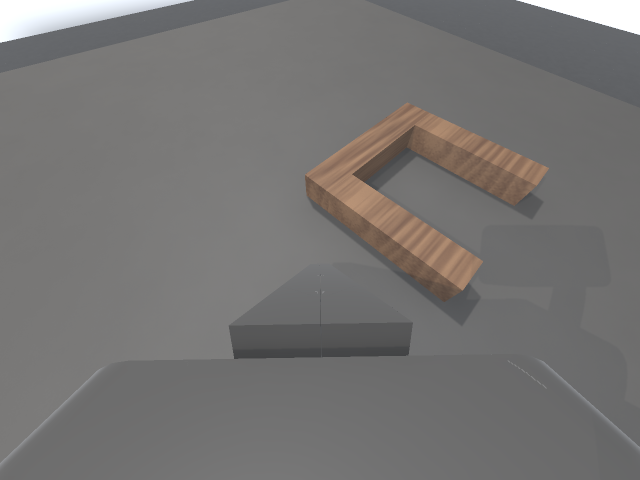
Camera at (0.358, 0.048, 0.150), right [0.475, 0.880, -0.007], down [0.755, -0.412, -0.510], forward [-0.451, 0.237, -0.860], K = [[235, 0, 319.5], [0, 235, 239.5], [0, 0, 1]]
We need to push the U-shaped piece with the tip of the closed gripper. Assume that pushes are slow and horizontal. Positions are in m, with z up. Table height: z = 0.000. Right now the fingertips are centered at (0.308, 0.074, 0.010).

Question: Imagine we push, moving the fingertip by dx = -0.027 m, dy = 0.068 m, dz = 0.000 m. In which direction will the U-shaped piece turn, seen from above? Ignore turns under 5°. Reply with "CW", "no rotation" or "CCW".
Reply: no rotation
